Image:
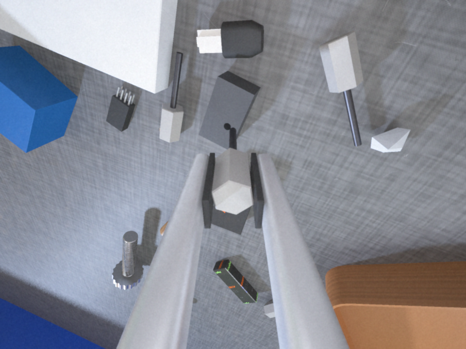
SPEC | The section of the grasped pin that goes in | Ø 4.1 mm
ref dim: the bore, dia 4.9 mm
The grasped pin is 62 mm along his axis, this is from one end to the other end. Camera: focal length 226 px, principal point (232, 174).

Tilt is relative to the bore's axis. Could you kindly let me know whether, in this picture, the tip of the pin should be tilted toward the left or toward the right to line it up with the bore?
The tip should be tilted toward the right.

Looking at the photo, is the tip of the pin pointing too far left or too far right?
It's pointing too far left.

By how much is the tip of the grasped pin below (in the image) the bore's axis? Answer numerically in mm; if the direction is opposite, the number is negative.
-2.0

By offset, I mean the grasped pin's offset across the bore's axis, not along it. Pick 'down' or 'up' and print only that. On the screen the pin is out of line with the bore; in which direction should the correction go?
down

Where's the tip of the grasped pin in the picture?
(232, 130)

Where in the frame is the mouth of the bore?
(227, 126)

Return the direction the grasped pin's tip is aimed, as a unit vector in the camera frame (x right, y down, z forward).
[0.00, -0.57, 0.82]

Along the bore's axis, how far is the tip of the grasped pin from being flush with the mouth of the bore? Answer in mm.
10.0 mm

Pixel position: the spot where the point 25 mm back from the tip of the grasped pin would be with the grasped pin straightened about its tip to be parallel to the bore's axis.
(218, 149)

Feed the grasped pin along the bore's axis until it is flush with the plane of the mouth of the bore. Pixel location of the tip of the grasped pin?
(237, 124)

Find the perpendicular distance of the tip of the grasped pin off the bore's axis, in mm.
7.1
